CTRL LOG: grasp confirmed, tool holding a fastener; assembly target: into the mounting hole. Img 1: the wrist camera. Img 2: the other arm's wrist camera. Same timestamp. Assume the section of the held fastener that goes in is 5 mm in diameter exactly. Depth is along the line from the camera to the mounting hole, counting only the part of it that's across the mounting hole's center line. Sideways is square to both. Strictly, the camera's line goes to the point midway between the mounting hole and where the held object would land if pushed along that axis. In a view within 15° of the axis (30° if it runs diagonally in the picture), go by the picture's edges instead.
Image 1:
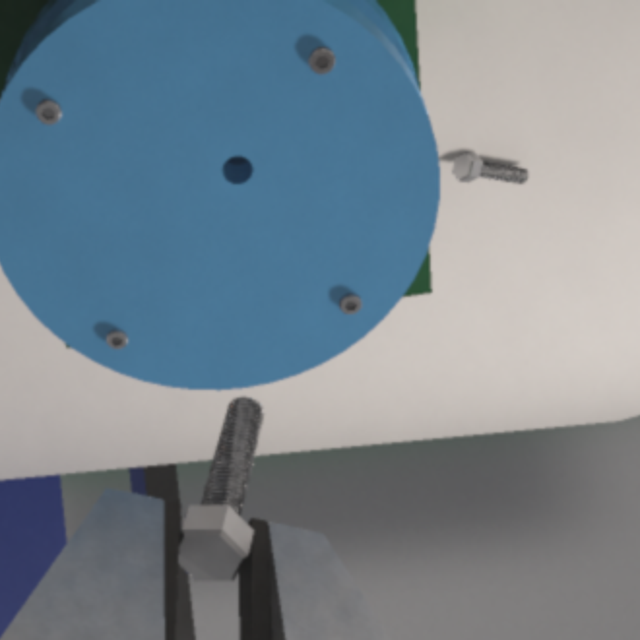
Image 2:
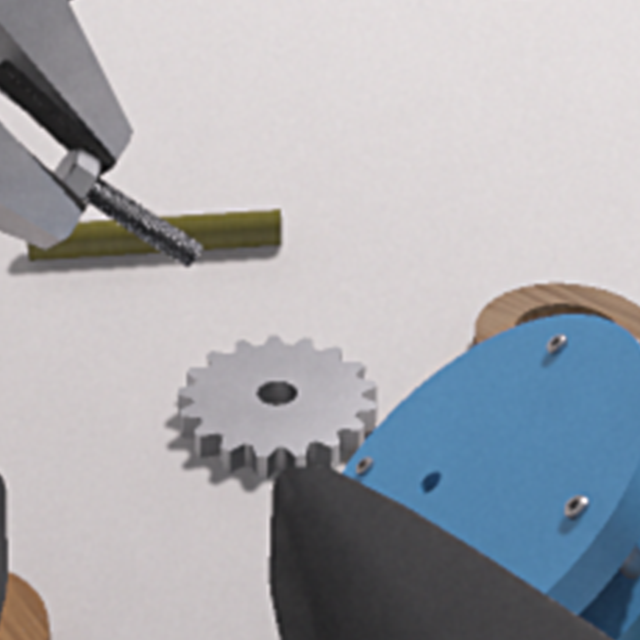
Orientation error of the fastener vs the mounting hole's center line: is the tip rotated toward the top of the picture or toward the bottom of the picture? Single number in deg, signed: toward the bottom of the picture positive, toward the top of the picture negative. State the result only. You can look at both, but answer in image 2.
-9
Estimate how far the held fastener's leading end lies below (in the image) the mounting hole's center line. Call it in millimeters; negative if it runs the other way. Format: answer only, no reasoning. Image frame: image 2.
-0.8
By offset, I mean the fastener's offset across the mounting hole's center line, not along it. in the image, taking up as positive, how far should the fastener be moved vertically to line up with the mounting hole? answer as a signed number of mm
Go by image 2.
-0.8 mm
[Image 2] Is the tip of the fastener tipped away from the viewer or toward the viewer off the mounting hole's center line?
Away
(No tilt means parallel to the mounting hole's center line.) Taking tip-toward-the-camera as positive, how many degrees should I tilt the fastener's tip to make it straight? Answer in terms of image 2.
6 degrees
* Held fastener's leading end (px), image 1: (246, 411)
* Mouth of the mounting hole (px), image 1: (237, 170)
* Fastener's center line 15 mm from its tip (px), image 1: (226, 484)
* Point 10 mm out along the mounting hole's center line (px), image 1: (238, 198)
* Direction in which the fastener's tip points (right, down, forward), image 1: [0.20, -0.62, 0.76]
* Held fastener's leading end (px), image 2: (192, 256)
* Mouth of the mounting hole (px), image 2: (430, 482)
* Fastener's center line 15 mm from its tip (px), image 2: (123, 210)
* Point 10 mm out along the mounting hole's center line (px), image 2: (396, 450)
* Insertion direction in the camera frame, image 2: [0.69, 0.61, 0.38]
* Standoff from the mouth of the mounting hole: 64.8 mm
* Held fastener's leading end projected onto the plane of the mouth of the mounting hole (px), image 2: (433, 479)
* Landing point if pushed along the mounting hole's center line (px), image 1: (240, 173)
